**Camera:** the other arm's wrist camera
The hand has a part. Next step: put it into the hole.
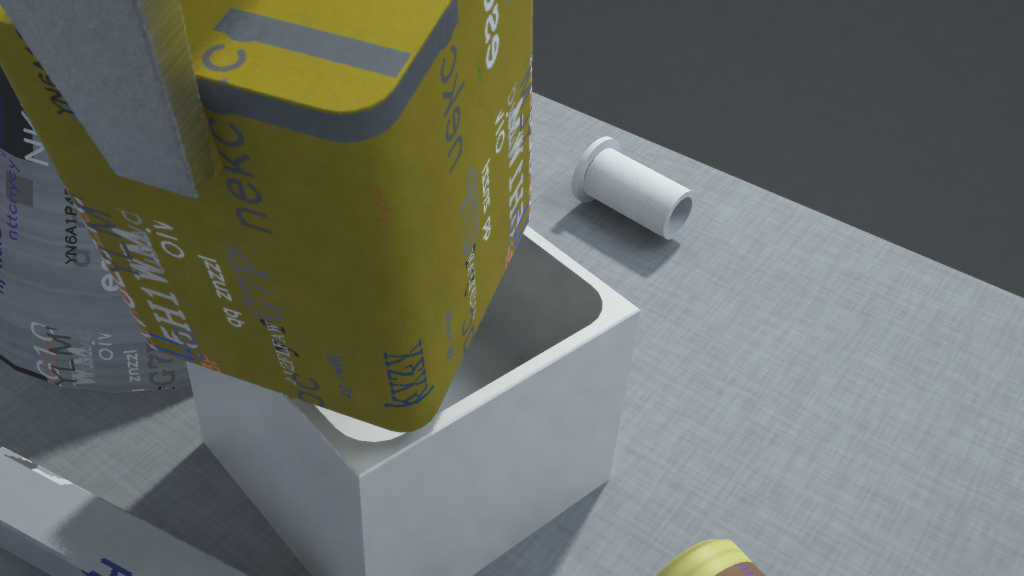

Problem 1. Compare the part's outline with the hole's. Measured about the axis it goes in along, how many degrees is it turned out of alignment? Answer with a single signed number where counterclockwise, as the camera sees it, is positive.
+28.6 degrees
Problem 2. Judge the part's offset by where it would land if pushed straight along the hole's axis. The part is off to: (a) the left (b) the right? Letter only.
a
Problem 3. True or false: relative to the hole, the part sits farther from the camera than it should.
False
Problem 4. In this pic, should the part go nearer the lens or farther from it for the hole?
Farther
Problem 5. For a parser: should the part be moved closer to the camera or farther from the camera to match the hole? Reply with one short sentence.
It should be moved farther from the camera.
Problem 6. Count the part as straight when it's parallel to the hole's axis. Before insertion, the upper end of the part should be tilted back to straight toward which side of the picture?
Right
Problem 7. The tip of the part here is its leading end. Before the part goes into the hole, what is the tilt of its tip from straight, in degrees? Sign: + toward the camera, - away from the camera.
-11.8°
